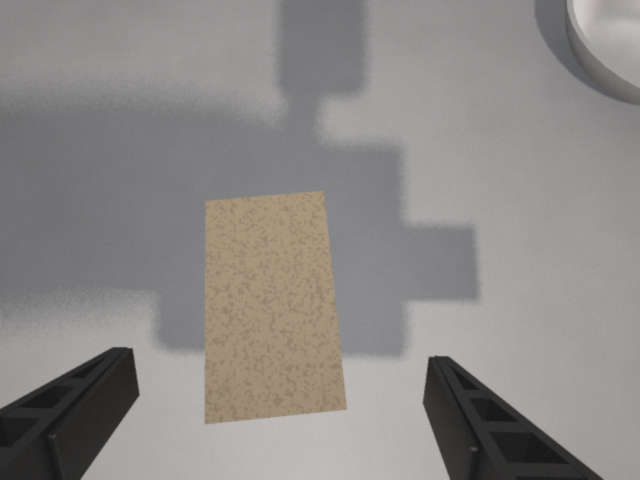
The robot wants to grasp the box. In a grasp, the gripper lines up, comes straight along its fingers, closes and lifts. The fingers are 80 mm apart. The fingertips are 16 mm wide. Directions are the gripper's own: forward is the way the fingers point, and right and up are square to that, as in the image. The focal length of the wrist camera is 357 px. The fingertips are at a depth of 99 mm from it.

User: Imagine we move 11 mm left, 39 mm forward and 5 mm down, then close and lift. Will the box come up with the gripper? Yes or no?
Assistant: Yes

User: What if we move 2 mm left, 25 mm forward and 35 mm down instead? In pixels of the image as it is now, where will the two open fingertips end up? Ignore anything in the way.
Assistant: (175, 409) and (390, 415)

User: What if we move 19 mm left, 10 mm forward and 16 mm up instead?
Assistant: (80, 300) and (355, 308)
